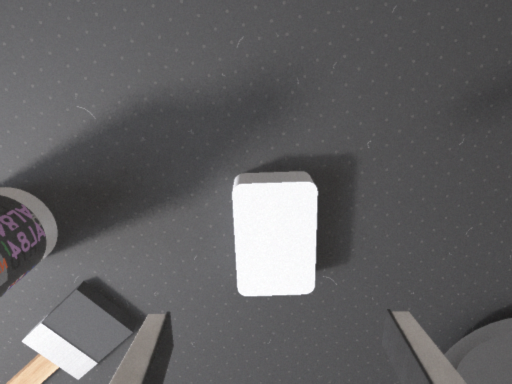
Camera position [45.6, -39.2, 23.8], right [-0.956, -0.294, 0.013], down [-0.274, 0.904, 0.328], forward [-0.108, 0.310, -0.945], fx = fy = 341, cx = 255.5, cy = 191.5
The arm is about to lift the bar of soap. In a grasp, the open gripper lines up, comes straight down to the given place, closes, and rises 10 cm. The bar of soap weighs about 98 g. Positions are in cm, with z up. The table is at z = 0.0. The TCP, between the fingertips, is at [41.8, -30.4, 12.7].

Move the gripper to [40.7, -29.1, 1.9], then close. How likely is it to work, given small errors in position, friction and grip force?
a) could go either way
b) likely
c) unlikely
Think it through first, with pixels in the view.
Open fingertips: [216, 238] and [334, 237]
Their height above the table: 1.9 cm
Way in: clear.
The fingers overlap it by 0.7 cm from their tips.
Width at the pads: 5.6 cm
Once gripped, the pads press on it head-on.
Weight: about 98 g
Center of mass: [274, 234], 0.0 cm horizontally from the middle of where it's gripped
The pads can hold that.
Answer: b
